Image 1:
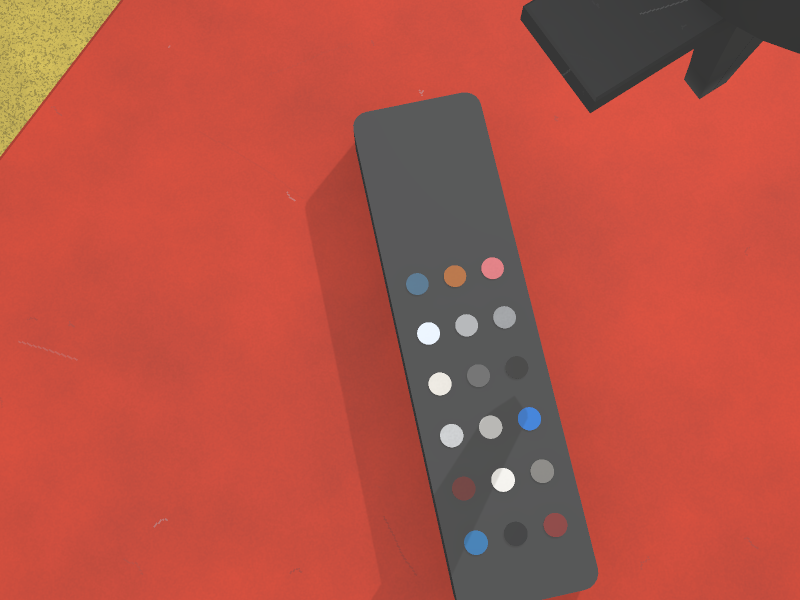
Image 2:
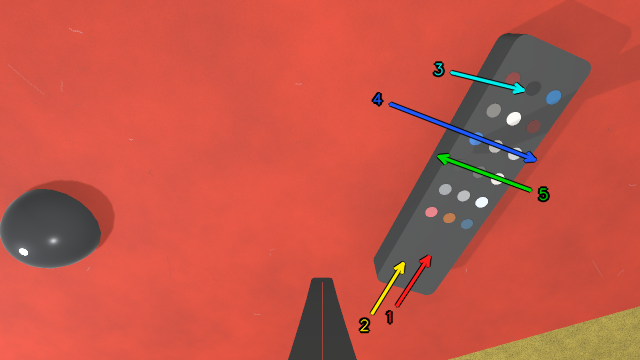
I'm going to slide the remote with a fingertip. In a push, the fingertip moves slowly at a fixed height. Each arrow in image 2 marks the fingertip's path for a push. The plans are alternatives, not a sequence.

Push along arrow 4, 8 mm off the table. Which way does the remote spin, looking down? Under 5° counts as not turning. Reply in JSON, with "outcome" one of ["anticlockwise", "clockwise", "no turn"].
{"outcome": "clockwise"}

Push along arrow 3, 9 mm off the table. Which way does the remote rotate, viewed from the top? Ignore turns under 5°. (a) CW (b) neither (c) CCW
a
